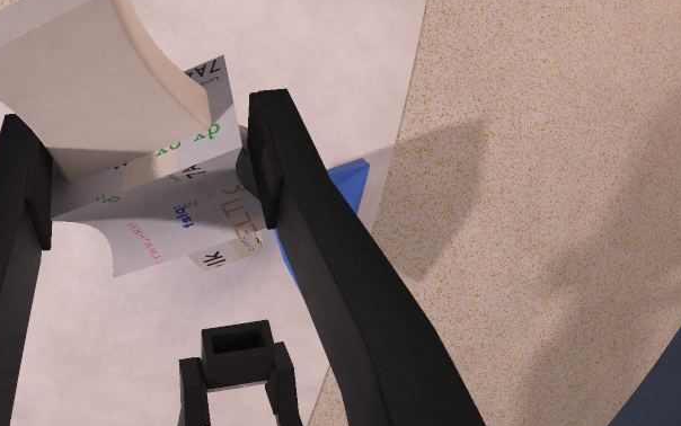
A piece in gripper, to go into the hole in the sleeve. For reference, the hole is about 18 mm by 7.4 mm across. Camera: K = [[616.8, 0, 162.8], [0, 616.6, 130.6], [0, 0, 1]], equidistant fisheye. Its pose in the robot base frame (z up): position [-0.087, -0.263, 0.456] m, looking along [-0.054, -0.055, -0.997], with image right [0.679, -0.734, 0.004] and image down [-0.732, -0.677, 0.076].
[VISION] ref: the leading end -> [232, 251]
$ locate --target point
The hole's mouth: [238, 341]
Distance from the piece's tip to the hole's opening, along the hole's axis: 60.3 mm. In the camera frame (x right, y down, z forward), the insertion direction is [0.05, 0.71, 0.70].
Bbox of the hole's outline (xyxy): [210, 327, 266, 354]
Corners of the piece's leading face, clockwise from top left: [202, 250], [259, 231], [263, 251], [204, 270]
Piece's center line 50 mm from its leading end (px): [134, 137]
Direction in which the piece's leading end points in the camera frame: [0.46, 0.59, 0.66]
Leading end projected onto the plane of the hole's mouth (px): [224, 350]
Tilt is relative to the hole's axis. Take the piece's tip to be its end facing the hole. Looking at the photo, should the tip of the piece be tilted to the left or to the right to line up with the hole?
To the left.
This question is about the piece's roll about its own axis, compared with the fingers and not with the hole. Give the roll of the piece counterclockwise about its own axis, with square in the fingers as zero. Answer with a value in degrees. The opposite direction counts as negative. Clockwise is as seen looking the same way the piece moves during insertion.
-1.4
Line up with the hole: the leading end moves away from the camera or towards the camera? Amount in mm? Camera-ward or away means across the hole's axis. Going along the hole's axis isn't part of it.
Away, 4.1 mm
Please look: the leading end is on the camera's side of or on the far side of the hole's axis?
Camera's side
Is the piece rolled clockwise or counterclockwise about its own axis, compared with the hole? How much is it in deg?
Clockwise, 3.9 degrees
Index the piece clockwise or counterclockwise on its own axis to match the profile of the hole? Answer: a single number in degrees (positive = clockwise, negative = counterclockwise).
-3.9
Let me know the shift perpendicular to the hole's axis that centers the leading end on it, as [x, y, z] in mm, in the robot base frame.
[5.1, -2.0, -2.5]
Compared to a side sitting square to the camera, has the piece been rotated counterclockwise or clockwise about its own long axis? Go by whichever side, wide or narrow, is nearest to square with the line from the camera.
Clockwise
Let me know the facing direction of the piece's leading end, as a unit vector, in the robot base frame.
[-0.15, -0.77, -0.62]
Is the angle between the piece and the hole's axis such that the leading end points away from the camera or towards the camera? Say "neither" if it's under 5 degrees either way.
Away
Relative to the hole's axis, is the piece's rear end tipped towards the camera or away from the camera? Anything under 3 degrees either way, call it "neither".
Towards
